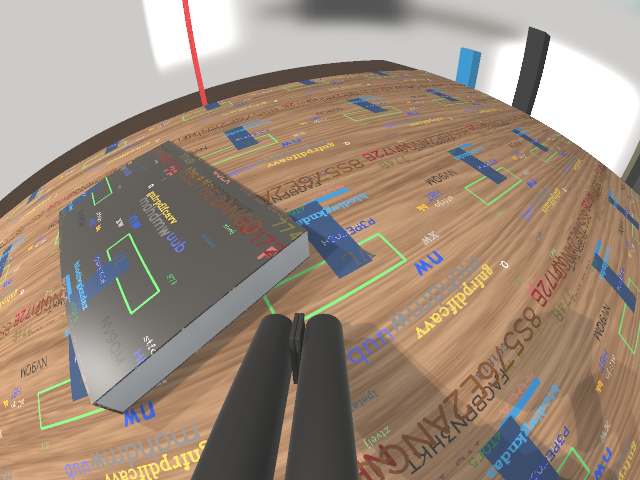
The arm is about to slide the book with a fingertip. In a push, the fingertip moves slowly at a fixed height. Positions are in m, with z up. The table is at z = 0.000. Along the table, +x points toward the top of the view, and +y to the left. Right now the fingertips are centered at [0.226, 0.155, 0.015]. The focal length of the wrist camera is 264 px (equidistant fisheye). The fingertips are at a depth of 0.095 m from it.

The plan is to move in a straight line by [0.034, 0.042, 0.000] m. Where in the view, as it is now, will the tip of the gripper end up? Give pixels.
[217, 264]

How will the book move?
It slides along with almost no turn.
